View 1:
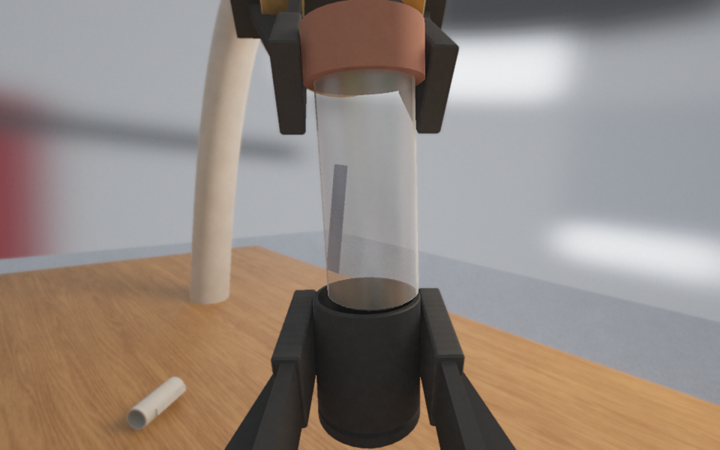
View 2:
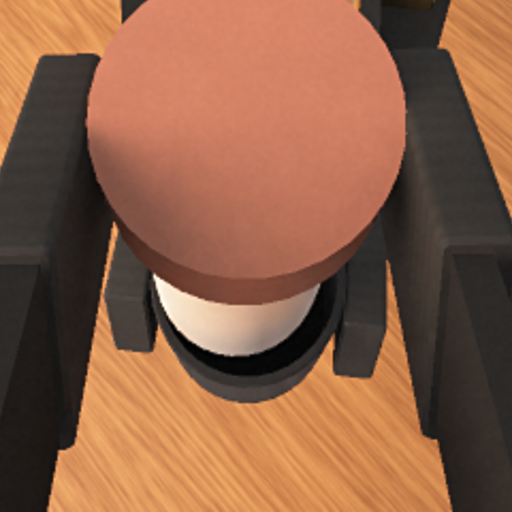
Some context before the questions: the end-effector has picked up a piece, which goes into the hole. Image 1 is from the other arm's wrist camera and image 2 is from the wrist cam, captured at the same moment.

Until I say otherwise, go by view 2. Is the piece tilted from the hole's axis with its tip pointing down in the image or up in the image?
Down
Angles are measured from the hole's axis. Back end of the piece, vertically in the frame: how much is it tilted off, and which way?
2°, up
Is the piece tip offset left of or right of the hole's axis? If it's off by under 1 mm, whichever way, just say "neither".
Left
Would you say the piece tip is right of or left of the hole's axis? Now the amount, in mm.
2 mm left
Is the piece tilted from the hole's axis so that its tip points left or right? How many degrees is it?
1 degree left
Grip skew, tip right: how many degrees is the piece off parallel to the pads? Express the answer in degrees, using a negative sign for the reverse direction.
-1
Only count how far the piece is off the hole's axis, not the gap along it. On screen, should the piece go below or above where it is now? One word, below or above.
below
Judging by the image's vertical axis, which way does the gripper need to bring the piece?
Down
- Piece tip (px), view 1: (373, 292)
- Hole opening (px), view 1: (366, 293)
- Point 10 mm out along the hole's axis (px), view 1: (365, 262)
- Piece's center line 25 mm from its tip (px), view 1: (369, 211)
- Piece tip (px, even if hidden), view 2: (237, 264)
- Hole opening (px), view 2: (248, 275)
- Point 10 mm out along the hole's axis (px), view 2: (248, 263)
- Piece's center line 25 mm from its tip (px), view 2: (240, 227)
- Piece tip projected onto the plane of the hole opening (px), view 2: (237, 265)
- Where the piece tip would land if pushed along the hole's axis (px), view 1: (373, 295)
